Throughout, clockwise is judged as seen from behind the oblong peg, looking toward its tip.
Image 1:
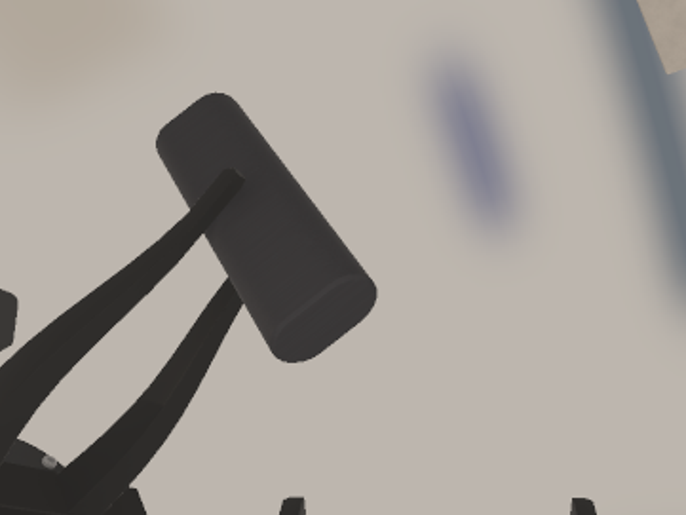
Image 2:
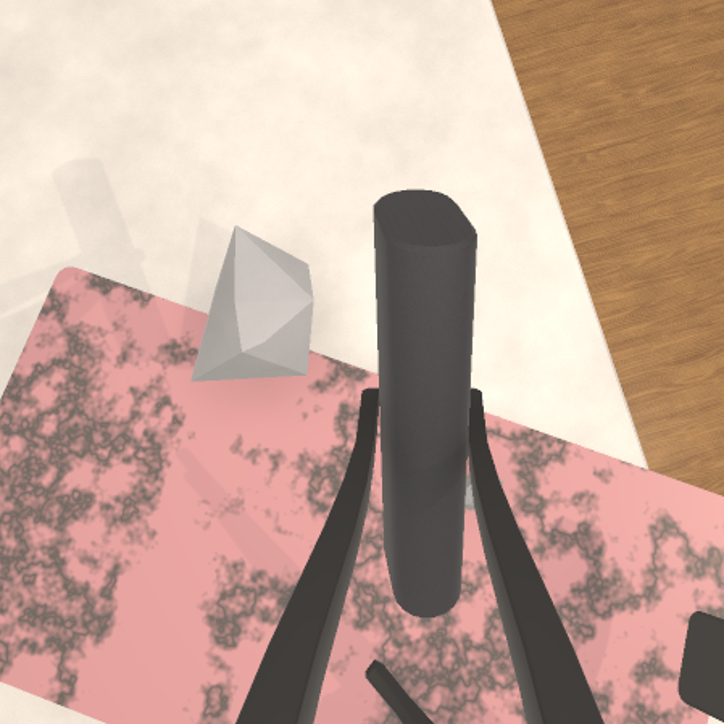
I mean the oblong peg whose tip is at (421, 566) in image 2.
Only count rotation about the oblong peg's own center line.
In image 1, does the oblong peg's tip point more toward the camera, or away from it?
toward
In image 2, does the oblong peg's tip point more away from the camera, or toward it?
away
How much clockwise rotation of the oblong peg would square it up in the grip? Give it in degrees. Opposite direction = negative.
13
